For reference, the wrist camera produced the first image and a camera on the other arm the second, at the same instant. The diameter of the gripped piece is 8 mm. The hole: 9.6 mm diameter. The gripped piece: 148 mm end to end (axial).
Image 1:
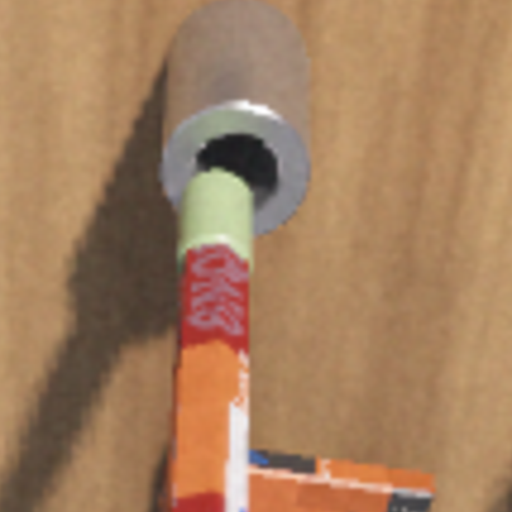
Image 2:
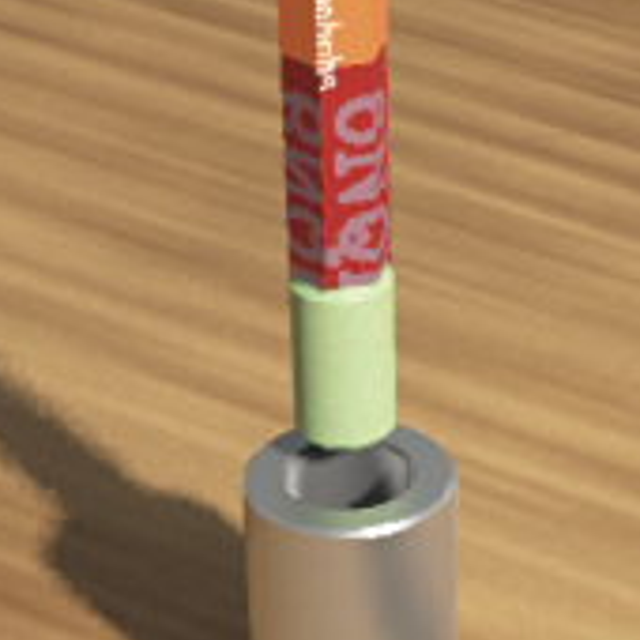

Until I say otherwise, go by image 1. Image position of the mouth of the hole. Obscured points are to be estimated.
[235, 175]
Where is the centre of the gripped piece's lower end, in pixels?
[216, 198]
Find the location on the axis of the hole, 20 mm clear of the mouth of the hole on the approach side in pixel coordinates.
[233, 274]
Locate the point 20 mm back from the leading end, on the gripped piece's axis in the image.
[212, 299]
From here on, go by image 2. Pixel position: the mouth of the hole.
[349, 472]
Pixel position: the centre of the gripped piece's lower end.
[345, 430]
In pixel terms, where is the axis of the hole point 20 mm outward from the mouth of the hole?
[342, 250]
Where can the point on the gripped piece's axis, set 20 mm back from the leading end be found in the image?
[338, 206]
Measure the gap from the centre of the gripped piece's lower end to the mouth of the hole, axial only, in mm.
2.3
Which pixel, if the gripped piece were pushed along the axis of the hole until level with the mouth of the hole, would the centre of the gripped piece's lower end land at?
[346, 454]
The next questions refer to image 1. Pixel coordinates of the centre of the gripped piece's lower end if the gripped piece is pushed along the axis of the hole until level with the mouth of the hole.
[216, 187]
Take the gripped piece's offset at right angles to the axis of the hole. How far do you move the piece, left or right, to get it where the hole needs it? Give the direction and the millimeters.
2.1 mm right
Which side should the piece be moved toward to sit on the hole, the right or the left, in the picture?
right
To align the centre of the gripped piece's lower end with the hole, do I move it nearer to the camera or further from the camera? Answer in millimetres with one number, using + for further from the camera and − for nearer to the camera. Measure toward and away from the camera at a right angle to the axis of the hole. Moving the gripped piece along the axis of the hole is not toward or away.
-1.6
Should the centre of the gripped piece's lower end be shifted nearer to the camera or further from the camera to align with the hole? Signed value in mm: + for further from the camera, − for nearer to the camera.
-1.6
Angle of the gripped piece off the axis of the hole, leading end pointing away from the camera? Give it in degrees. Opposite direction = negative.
0
